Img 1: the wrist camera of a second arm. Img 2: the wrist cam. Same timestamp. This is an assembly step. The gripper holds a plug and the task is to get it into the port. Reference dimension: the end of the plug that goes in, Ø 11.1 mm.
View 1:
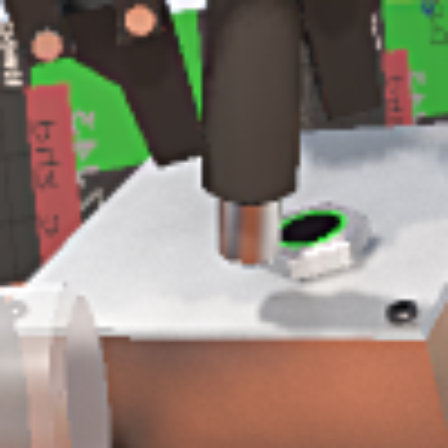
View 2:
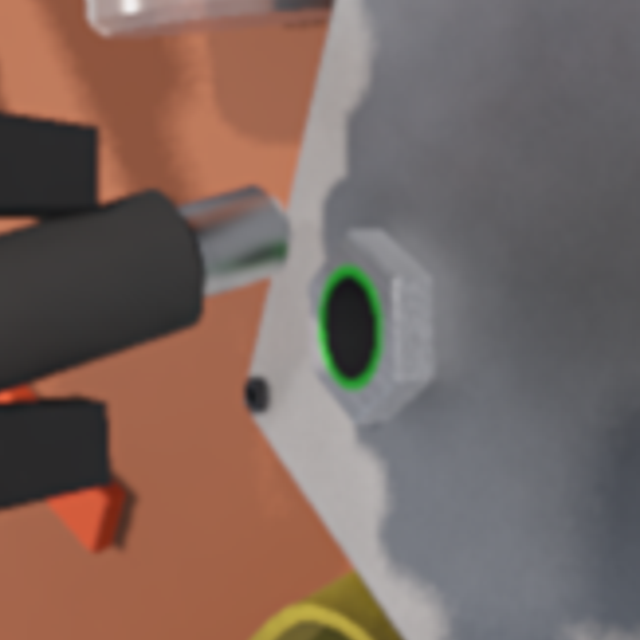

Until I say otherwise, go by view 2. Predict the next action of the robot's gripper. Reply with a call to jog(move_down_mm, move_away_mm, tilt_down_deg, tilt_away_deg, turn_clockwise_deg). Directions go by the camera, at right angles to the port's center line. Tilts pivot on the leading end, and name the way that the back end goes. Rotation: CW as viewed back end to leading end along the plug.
jog(11.9, -11.6, -15, 1, 0)
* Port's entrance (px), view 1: (309, 228)
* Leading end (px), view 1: (248, 258)
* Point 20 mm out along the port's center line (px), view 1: (283, 129)
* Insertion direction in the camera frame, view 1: [0.21, 0.90, 0.38]
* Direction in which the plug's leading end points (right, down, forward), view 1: [-0.05, 0.94, 0.34]
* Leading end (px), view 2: (274, 226)
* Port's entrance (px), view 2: (349, 328)
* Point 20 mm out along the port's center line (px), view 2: (181, 336)
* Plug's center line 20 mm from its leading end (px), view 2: (121, 273)
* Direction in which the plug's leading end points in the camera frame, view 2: [0.85, -0.31, 0.43]
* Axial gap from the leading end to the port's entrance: 3 mm
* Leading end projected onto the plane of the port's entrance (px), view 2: (297, 226)
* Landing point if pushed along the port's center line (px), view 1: (252, 273)
